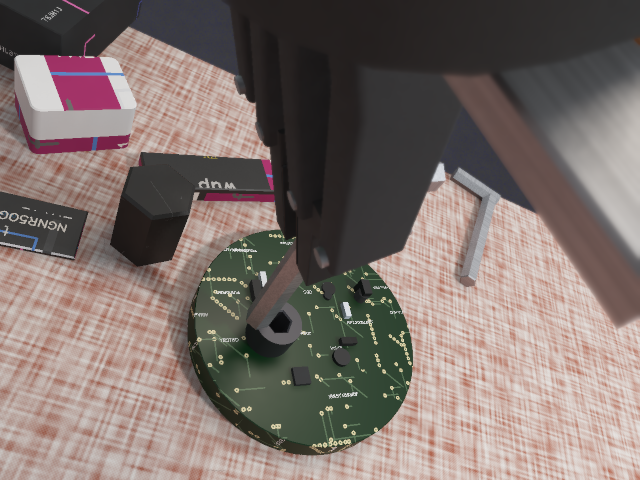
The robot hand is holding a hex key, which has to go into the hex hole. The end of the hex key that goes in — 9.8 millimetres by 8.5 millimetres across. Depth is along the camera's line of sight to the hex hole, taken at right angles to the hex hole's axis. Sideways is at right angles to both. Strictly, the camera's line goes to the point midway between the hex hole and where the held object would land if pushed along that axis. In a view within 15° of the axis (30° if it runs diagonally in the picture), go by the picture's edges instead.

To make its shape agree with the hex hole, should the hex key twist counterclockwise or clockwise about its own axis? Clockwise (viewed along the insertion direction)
Clockwise

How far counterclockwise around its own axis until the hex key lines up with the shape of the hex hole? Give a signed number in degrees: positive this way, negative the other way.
-12

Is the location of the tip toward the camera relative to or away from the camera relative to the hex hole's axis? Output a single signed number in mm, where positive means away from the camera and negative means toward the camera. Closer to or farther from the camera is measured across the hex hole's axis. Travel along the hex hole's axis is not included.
-7.8

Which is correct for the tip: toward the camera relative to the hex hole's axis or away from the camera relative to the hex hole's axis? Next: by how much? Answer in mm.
Toward, 7.8 mm

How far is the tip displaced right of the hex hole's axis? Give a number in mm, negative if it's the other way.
-7.3

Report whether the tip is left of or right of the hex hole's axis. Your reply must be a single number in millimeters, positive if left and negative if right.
7.3

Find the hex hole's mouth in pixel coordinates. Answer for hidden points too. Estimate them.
[279, 321]

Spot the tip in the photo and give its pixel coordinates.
[257, 319]

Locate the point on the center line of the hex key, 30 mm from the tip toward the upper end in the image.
[285, 279]

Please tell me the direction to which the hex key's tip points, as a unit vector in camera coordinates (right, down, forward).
[-0.41, 0.54, 0.73]

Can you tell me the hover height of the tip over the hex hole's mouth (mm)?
3.7 mm

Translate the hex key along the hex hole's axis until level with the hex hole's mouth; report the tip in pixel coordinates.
[253, 323]

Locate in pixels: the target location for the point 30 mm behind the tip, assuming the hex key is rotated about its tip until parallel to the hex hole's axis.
[285, 279]

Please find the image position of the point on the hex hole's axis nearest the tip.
[282, 317]
